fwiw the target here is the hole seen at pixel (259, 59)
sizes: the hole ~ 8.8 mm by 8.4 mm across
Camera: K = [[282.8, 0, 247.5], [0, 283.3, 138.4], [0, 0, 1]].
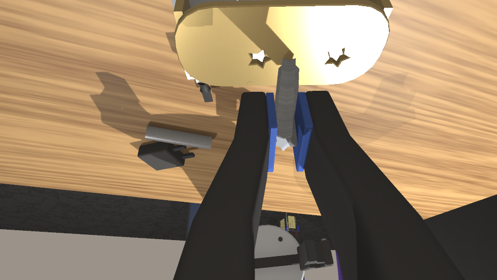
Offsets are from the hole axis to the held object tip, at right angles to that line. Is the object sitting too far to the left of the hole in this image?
No
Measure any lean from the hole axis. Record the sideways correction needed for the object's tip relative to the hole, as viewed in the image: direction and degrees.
Left, 7°
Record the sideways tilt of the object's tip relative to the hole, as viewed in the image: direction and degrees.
Right, 7°
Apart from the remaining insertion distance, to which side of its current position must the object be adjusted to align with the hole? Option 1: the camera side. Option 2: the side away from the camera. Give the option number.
1
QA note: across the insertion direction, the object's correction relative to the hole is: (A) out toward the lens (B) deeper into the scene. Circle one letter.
A
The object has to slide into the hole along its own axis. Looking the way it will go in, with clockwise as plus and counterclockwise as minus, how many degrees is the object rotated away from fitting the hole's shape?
+14°
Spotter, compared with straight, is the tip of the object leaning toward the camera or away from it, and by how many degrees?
Away from the camera, 9°
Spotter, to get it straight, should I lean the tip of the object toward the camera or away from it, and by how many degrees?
Toward the camera, 9°
